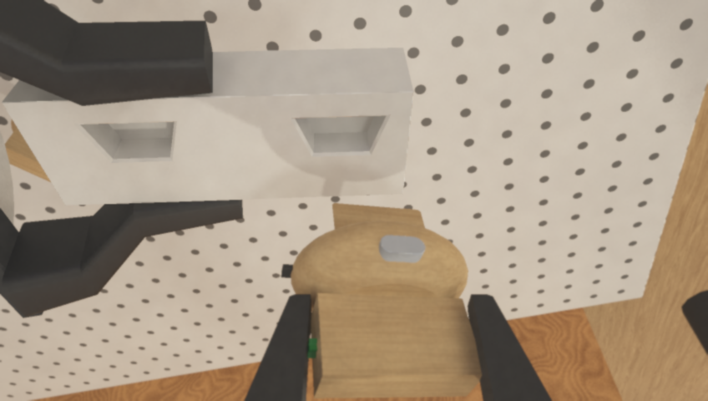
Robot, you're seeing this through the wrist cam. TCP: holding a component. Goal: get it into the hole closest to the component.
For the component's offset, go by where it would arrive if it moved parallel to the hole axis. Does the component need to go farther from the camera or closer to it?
Closer to the camera, by 12 mm.
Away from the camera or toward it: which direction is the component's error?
Away from the camera.
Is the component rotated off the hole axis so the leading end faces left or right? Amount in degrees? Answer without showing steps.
Left, 3°
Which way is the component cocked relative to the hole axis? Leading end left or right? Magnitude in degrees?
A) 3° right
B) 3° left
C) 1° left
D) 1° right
B
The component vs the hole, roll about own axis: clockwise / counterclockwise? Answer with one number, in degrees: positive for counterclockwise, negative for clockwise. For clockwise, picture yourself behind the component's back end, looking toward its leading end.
-13
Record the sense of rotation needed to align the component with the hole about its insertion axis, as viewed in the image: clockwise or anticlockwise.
anticlockwise
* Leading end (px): (371, 220)
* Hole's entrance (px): (341, 136)
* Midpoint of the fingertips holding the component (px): (390, 300)
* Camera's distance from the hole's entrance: 10.7 cm
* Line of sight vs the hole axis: 38°
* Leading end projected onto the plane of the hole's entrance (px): (366, 174)
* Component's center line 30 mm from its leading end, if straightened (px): (383, 351)
